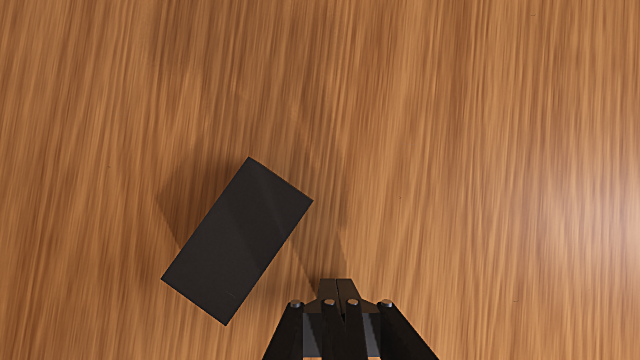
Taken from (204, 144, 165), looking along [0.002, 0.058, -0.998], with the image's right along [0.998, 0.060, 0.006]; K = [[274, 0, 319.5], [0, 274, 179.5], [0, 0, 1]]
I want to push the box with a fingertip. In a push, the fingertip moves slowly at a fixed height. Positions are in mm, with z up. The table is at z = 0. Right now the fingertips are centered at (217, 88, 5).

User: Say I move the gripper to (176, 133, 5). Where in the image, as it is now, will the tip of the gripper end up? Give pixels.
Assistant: (269, 212)

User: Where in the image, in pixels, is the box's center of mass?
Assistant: (244, 235)

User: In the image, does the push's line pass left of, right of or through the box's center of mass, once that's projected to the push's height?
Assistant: Right of it

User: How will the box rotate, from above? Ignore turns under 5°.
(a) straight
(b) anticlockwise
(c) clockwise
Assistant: b

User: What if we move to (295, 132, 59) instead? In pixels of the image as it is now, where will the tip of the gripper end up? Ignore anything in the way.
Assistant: (552, 241)
